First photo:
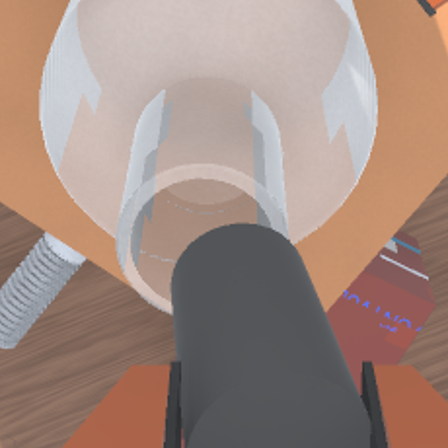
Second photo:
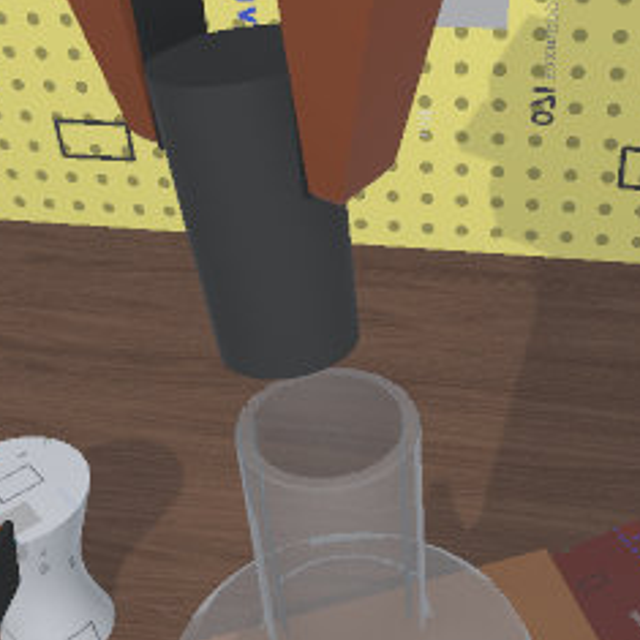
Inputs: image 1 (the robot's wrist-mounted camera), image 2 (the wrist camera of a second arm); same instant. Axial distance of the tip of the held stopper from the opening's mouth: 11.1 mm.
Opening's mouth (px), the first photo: (202, 245)
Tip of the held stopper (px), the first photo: (238, 283)
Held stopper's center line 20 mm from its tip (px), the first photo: (260, 371)
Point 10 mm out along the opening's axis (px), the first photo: (200, 278)
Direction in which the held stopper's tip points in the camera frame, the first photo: [-0.12, -0.44, 0.89]
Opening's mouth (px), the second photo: (327, 423)
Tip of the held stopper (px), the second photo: (289, 340)
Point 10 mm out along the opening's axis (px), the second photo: (320, 361)
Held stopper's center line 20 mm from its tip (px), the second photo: (261, 189)
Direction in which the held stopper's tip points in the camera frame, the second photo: [0.13, 0.83, 0.54]
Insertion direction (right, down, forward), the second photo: [0.06, 0.77, 0.63]
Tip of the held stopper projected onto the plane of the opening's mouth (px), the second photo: (298, 409)
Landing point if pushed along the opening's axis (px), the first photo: (238, 246)
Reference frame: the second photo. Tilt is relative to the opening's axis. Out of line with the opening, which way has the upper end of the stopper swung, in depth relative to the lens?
Away from the lens
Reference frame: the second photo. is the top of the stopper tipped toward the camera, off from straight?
no
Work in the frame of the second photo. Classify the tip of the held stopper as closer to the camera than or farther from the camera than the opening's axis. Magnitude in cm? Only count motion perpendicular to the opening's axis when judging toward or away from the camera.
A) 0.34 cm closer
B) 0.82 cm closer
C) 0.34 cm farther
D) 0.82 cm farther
C
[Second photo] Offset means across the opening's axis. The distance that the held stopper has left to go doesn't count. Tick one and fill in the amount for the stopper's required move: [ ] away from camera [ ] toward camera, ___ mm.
Toward camera, 3.4 mm
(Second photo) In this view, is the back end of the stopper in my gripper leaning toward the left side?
Yes
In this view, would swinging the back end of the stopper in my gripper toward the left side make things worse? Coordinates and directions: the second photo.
Yes
